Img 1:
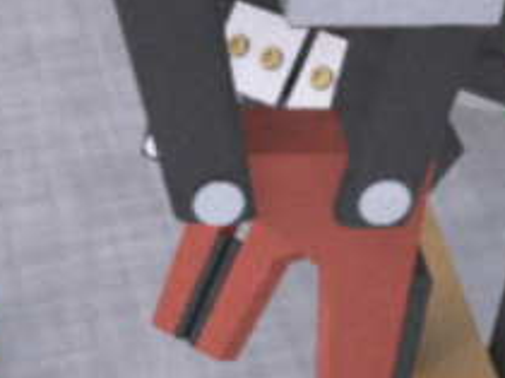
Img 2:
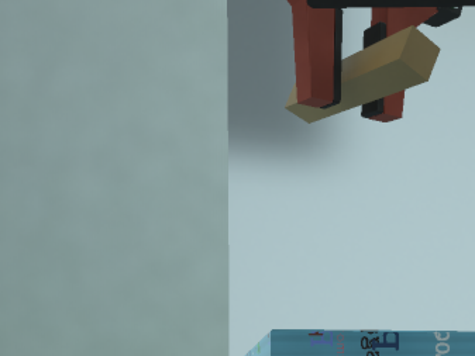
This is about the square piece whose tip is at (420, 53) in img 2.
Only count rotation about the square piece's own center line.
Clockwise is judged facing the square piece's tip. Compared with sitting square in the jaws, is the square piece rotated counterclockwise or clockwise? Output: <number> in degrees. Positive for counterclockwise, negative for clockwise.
-21.6

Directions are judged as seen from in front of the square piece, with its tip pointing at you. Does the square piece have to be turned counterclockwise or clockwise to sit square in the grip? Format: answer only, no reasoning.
counterclockwise

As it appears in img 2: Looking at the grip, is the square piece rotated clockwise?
yes

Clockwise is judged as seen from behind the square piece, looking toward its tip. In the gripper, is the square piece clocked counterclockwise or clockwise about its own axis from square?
counterclockwise

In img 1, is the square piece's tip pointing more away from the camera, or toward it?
away
